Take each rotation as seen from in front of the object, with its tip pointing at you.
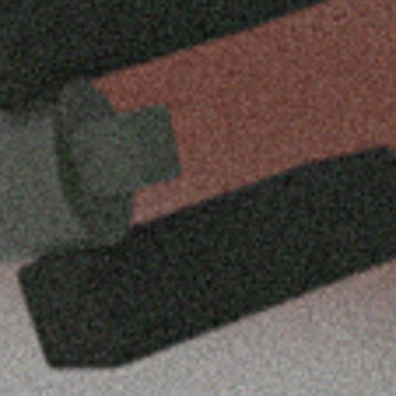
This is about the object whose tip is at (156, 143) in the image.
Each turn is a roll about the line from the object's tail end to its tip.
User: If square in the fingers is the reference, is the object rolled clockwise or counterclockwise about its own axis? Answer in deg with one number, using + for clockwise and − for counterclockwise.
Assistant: 7
